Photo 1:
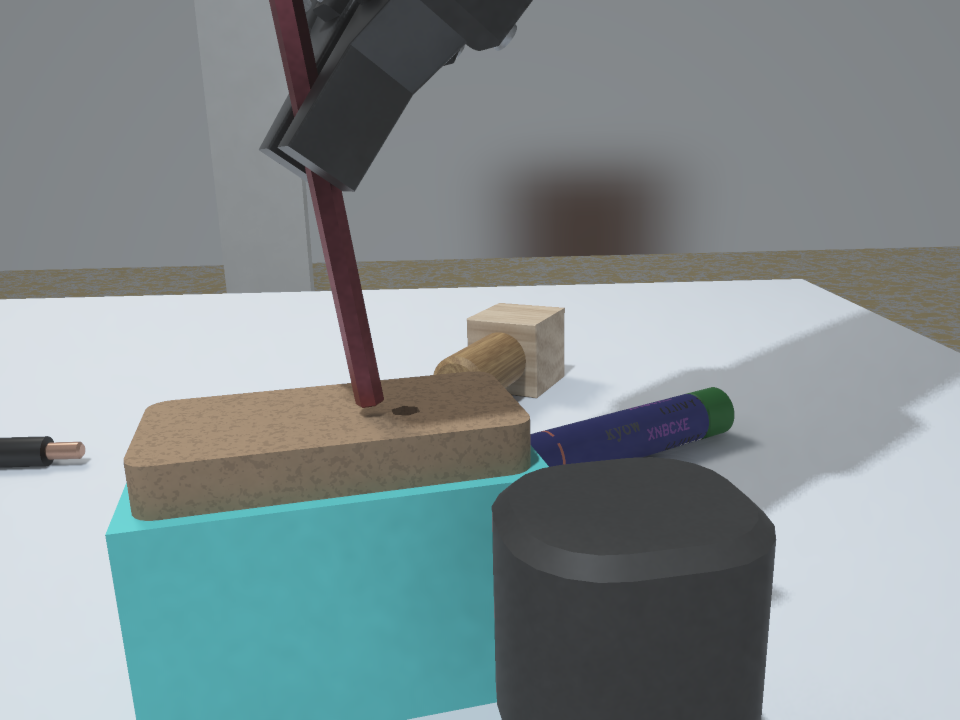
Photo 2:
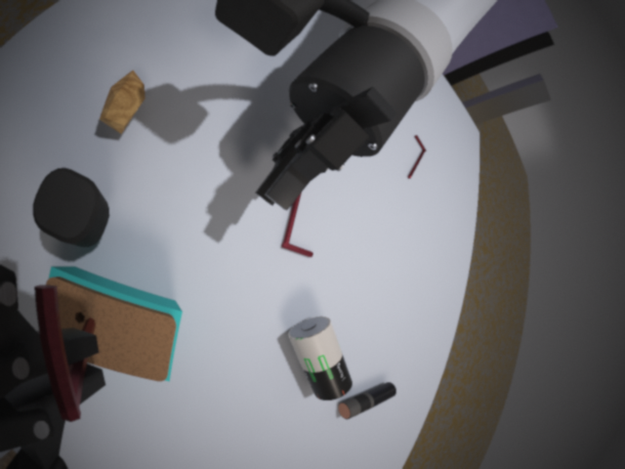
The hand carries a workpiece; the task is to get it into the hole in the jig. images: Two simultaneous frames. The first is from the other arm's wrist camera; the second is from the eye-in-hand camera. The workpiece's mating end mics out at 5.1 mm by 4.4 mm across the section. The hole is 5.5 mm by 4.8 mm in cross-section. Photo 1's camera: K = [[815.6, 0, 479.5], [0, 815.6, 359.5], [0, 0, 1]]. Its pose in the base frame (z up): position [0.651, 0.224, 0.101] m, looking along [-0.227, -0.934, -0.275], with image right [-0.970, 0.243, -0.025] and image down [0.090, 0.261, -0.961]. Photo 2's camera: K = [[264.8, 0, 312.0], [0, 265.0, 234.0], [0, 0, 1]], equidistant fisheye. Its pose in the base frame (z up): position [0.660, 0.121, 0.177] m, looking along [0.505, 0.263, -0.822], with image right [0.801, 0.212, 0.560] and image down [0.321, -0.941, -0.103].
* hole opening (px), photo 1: (405, 410)
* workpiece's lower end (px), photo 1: (370, 403)
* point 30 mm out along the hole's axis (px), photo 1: (396, 242)
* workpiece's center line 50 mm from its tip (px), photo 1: (308, 109)
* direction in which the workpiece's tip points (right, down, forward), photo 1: [0.15, 0.94, 0.30]
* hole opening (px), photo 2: (79, 317)
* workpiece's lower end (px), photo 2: (90, 322)
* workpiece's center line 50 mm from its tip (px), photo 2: (76, 368)
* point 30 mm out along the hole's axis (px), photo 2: (59, 333)
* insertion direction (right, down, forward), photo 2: [-0.56, 0.10, 0.82]
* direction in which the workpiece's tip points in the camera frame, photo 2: [-0.66, 0.05, 0.75]
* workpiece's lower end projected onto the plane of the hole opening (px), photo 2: (91, 321)
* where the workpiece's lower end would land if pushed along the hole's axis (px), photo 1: (371, 414)
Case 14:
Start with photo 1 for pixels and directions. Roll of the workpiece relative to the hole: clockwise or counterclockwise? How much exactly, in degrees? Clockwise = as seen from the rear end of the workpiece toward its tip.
counterclockwise, 17°
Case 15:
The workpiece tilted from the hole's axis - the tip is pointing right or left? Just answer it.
right
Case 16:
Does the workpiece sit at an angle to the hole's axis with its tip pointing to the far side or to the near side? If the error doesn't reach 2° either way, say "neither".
neither
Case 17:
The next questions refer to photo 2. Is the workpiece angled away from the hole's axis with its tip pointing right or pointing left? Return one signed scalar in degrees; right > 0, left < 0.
-7
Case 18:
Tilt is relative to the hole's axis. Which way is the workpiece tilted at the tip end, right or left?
Left
